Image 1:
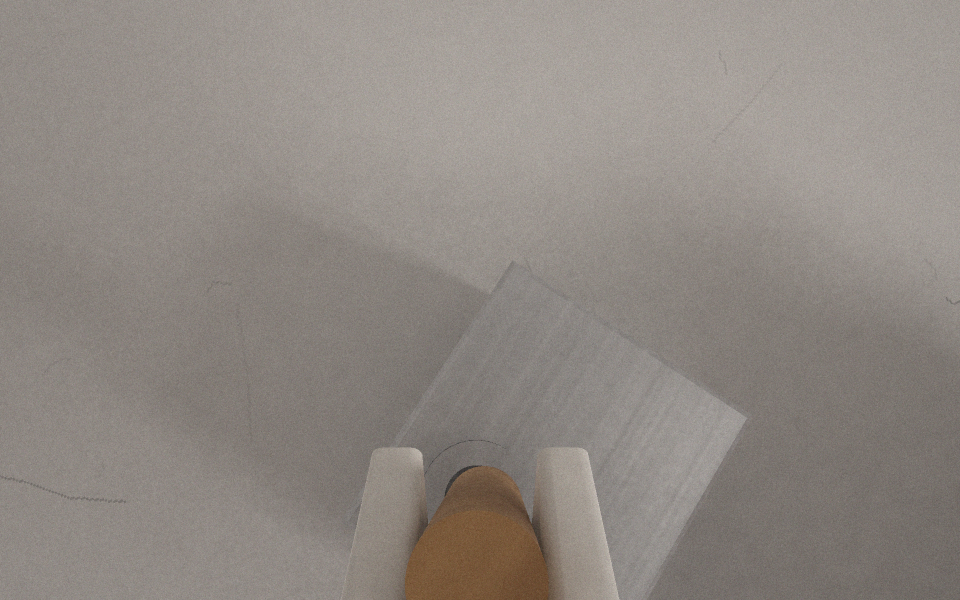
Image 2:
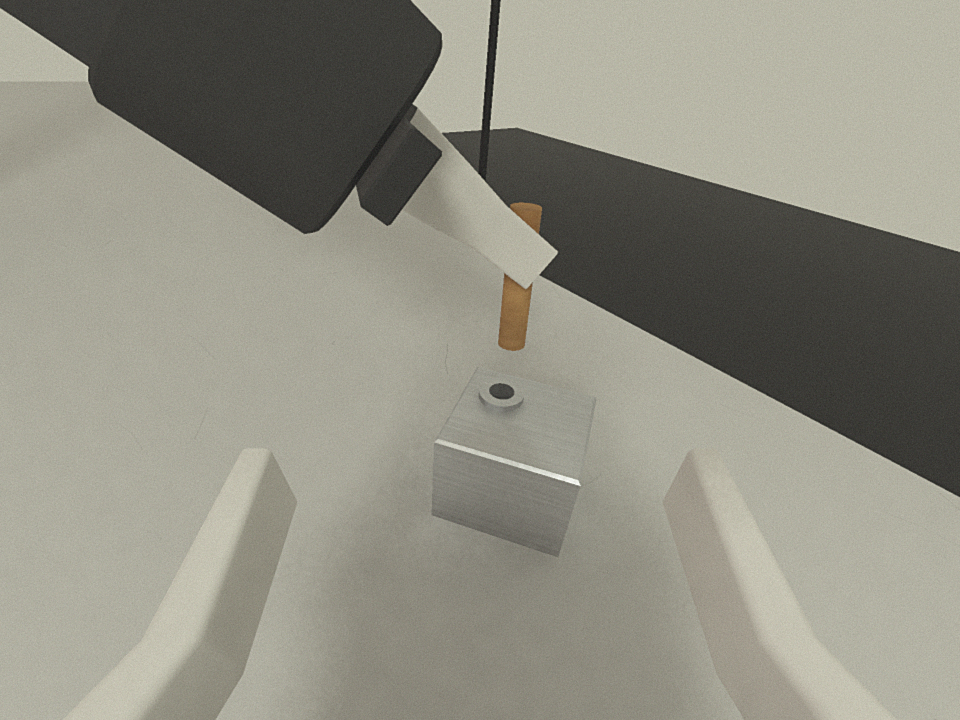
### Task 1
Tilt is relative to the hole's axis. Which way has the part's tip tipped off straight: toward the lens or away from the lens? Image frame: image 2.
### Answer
Toward the lens, by 3.5°.

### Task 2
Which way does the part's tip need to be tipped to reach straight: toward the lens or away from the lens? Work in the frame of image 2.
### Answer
Away from the lens, by 3.5°.

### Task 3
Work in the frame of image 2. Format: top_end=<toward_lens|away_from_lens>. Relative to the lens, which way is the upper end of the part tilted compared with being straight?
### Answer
top_end=away_from_lens

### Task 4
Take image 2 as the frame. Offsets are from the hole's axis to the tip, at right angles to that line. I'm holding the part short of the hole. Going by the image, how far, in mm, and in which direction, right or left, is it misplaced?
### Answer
1.1 mm, right

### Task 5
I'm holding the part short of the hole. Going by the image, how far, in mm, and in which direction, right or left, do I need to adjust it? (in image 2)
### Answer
1.1 mm, left

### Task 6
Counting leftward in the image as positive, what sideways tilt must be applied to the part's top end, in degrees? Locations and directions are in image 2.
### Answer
-1.7°
